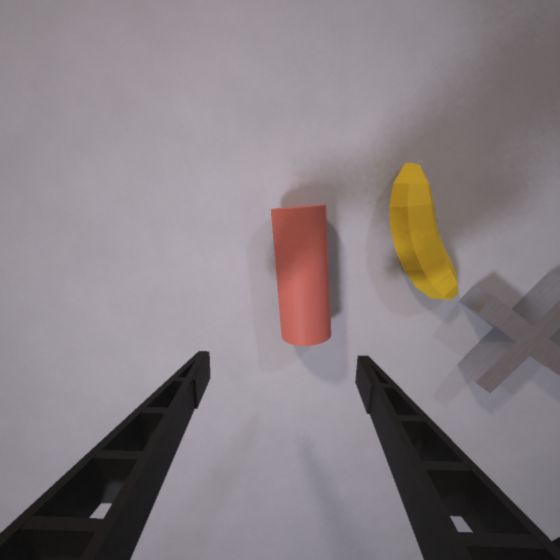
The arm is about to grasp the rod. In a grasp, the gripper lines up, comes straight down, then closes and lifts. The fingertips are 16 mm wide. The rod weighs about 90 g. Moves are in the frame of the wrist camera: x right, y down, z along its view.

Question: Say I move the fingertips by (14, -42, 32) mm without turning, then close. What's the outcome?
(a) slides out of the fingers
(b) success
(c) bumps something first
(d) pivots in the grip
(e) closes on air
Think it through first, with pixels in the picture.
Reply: Open fingertips: (243, 285) and (365, 288)
Their height above the table: 42 mm
Way in: clear.
Between the pads: nothing. They close 5 mm short of it.
Answer: e

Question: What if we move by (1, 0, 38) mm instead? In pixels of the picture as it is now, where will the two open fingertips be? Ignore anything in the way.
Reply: (224, 348) and (343, 352)

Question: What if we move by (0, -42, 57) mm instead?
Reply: (228, 284) and (336, 287)

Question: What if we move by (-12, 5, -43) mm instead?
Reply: (156, 407) and (353, 413)

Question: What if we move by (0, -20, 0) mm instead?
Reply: (210, 327) and (356, 330)
